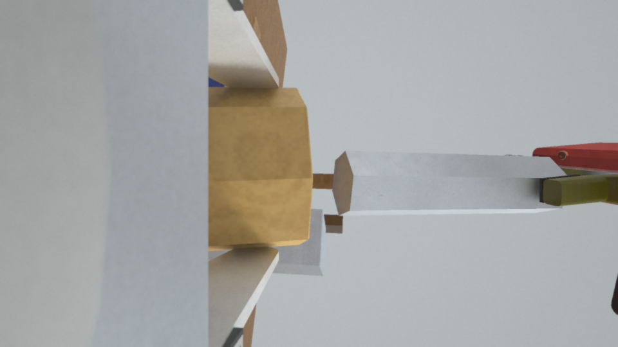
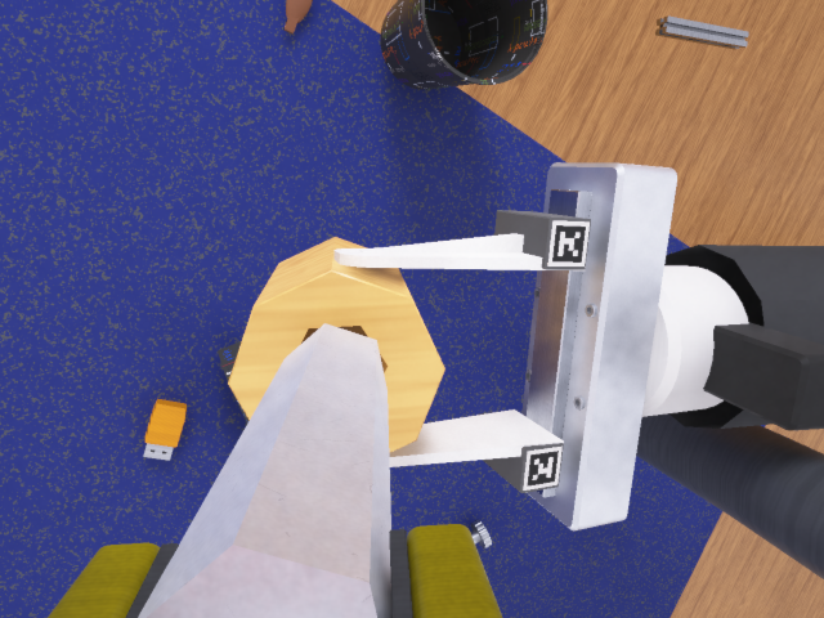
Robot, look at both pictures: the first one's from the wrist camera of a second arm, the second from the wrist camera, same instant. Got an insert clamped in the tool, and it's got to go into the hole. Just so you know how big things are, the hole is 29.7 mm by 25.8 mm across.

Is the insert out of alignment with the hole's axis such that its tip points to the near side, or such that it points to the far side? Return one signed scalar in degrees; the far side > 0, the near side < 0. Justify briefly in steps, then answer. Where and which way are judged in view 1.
Tip at [341, 183]
50 mm back along its center line: [448, 184]
If it were straight, that would be at [452, 179]
The difference has a component of 4.0 px to the far side
At about 1.31 px/mm, that's 4.0 / 1.31 = 3.1 mm
Its back end leans asin(3.1 / 50) = 4° that way, so its tip points to the near side
Final answer: -4
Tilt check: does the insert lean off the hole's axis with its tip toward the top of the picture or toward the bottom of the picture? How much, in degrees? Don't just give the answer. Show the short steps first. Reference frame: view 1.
Tip at [341, 183]
50 mm back along its center line: [448, 184]
If it were straight, that would be at [452, 179]
The difference has a component of 5.4 px toward the bottom of the picture
At about 2.25 px/mm, that's 5.4 / 2.25 = 2.4 mm
Its back end leans asin(2.4 / 50) = 3° that way, so its tip points toward the top of the picture
Final answer: 3 degrees up
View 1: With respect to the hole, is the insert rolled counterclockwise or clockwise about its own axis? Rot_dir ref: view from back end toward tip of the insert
Clockwise
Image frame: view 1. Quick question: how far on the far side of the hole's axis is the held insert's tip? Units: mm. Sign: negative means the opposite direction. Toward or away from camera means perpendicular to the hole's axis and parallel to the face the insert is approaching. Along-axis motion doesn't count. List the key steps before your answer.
View 1: tip at [341, 183], hole at [299, 173]
View 2: tip at [336, 374], hole at [337, 369]
Let g be the gap along the axis, d the offset away from view 1's camera, and s the offset downward in view 1
s ≈ 4.8 mm
In view 1 it looks 17.5 mm out along the axis: 0.99 g - 0.13 d = 17.5
In view 2 it looks -0.2 mm across the axis (right is positive): -1.0 d + 0.04 s = -0.2
Solving: g = 17.7 mm, d = 0.4 mm
Final answer: +0.4
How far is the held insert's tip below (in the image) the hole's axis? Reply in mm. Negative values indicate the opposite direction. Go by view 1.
+4.8
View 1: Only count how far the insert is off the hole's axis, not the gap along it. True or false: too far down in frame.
True
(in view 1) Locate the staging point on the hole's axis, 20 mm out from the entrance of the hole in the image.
[347, 172]
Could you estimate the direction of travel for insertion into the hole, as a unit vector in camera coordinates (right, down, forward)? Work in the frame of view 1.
[-0.99, 0.03, -0.17]
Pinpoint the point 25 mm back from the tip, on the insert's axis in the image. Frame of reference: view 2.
[328, 407]
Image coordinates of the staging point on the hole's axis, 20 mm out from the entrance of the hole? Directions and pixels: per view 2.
[336, 395]
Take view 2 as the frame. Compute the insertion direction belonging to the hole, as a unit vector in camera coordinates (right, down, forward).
[-0.10, -0.24, 0.96]
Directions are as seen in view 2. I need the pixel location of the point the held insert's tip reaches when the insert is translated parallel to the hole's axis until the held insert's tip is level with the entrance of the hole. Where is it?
[337, 353]
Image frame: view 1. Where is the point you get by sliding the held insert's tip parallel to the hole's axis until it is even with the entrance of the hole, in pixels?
[299, 185]
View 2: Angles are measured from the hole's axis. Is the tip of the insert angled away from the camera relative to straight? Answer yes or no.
yes
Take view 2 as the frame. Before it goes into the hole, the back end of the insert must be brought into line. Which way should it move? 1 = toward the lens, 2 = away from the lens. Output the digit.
2
